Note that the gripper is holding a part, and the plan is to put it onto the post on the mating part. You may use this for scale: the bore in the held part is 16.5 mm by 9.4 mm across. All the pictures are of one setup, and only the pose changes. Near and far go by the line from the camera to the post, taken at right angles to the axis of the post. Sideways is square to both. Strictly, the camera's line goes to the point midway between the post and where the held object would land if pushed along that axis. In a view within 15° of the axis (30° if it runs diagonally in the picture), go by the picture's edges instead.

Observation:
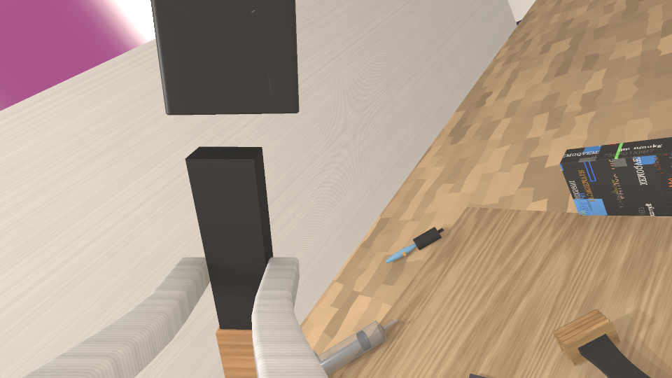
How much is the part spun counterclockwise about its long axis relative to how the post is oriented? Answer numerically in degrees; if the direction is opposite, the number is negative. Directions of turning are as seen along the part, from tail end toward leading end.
9
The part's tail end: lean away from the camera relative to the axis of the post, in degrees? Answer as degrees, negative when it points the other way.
10
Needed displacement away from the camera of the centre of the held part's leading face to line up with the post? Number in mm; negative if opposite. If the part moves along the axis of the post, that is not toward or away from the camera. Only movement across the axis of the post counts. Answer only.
2

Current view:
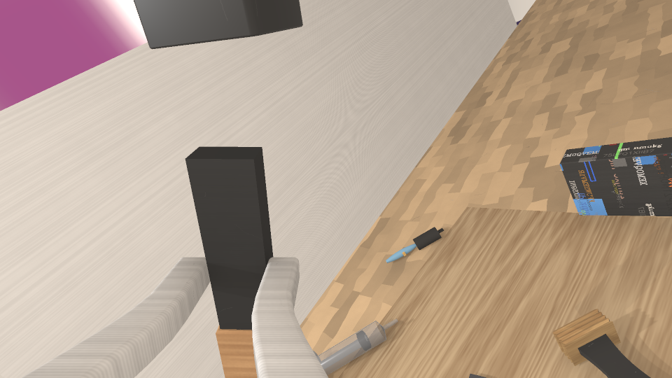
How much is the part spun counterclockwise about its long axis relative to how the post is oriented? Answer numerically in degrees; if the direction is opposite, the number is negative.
-20
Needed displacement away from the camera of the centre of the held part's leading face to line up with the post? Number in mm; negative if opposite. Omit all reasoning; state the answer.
1

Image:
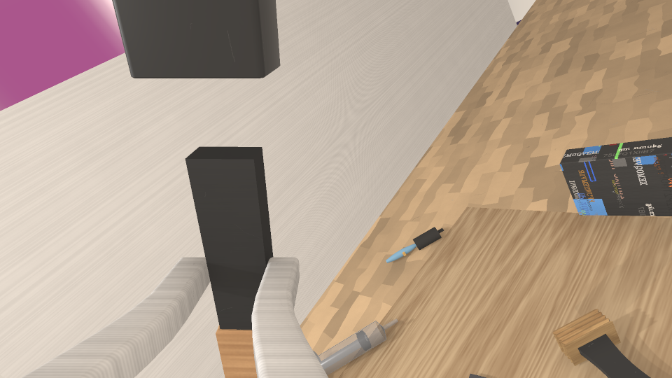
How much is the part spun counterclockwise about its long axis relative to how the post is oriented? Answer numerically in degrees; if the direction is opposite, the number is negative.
0
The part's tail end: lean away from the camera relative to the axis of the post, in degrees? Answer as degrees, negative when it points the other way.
0
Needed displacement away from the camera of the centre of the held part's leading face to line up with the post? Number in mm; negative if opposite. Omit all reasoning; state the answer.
0

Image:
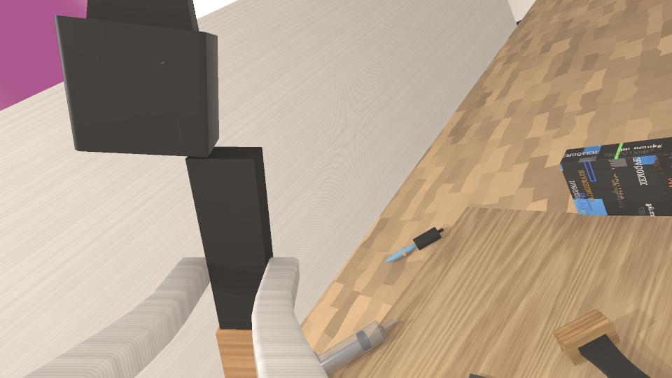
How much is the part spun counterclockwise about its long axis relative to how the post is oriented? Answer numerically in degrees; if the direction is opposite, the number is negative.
11
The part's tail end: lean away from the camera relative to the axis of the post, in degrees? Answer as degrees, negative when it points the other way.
3

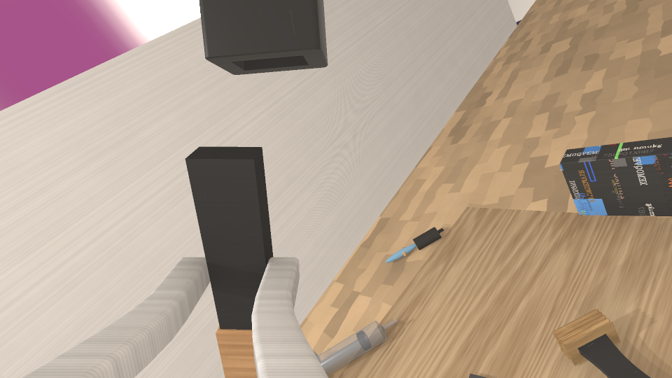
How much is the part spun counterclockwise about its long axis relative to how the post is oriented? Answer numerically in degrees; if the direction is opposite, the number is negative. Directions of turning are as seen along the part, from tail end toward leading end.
-1
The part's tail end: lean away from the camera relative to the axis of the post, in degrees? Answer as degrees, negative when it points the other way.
19
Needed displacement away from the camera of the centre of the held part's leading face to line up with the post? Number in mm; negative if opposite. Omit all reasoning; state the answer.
-9

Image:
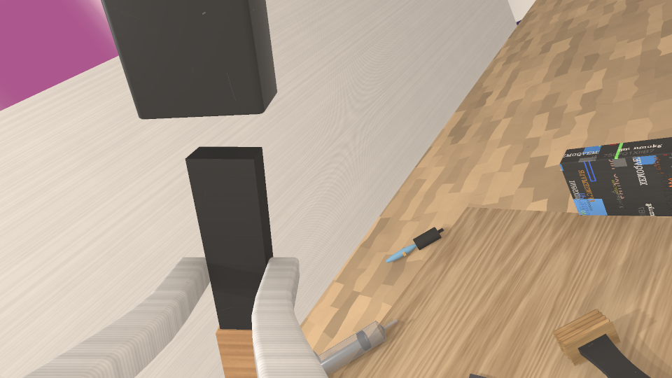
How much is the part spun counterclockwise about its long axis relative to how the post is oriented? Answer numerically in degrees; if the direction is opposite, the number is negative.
1
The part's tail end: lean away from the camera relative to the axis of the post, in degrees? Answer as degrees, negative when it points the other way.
-2
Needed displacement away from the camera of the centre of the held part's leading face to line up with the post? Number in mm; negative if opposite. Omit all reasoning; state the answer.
-1

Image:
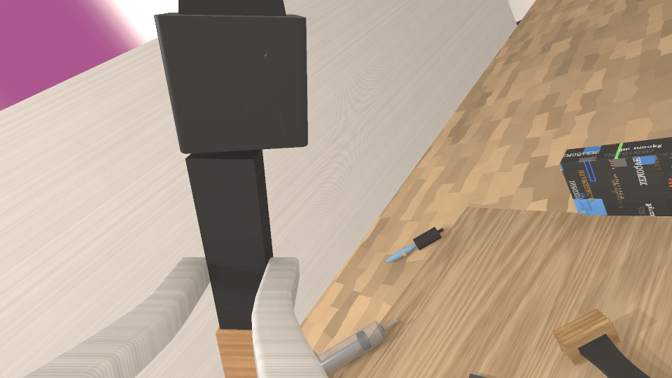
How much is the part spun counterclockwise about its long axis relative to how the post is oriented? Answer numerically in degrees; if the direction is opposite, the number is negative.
15
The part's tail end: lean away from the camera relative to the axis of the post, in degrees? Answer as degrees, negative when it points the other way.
-2
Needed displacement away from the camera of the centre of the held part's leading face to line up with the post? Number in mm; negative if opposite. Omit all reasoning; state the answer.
2

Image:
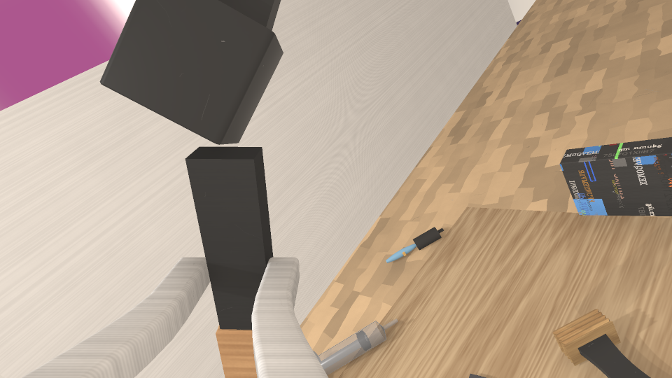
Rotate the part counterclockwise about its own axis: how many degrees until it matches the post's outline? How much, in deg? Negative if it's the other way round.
0
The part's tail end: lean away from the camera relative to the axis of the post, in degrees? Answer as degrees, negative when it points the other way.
6
